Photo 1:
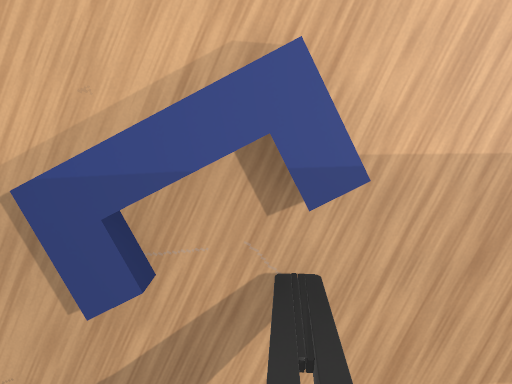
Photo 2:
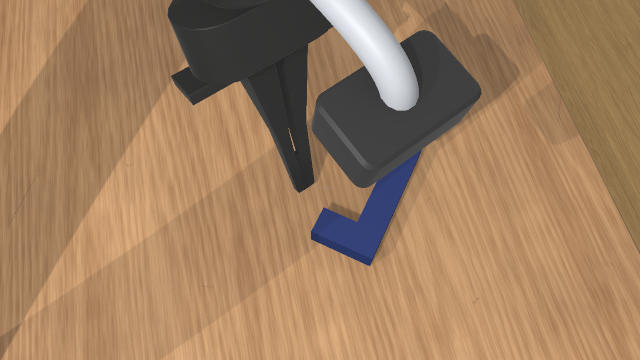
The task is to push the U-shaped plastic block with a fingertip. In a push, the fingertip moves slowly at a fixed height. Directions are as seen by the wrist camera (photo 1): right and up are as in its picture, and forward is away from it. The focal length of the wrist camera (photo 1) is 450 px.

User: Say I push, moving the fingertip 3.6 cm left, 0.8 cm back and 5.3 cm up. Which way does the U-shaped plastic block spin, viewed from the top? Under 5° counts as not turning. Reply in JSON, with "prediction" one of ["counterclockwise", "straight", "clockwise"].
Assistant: {"prediction": "counterclockwise"}

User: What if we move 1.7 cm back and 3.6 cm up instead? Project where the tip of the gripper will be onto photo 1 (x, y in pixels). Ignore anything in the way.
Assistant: [303, 142]
